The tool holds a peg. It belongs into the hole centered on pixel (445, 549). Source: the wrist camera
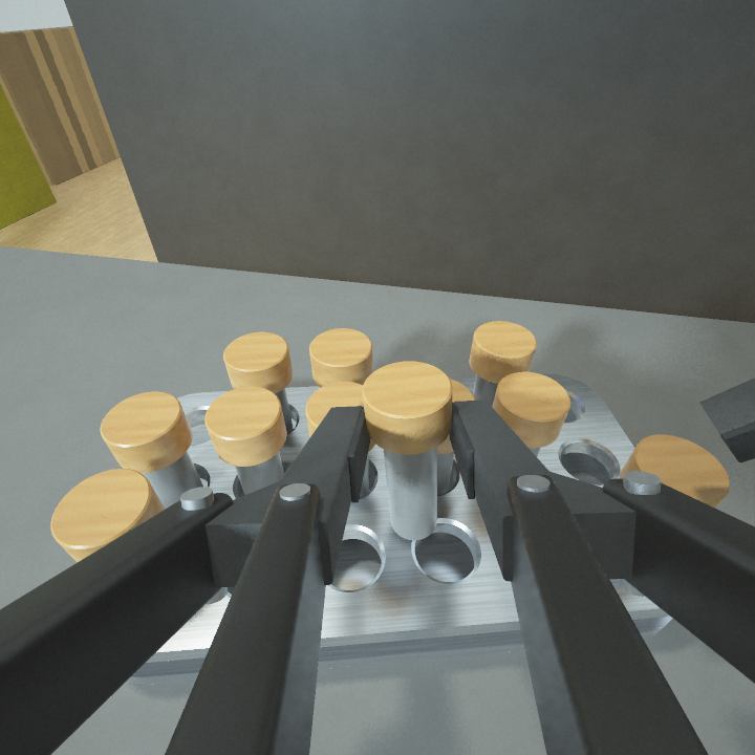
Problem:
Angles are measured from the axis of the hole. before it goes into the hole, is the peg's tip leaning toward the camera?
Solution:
yes
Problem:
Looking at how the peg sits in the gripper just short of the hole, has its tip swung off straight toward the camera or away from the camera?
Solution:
Its tip has swung 3° toward the camera.
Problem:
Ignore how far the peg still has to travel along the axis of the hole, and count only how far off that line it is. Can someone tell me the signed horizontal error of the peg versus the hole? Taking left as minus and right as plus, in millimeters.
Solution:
-11.3 mm
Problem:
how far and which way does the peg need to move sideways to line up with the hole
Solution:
11.3 mm right
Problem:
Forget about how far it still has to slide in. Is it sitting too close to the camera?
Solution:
No
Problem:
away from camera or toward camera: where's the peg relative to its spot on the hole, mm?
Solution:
away from camera, 6.6 mm
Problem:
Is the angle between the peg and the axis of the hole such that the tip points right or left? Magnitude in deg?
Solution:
right, 5 degrees
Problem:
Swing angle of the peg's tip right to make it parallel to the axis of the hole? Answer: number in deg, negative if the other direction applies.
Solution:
-5
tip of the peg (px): (413, 519)
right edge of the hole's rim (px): (477, 555)
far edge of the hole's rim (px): (449, 521)
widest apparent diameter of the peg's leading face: 46 px
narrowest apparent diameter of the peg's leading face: 40 px
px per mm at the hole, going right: 3.3
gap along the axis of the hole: 2.0 mm
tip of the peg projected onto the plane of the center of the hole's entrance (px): (413, 522)
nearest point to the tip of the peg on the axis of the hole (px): (446, 546)
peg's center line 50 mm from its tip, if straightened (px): (424, 411)
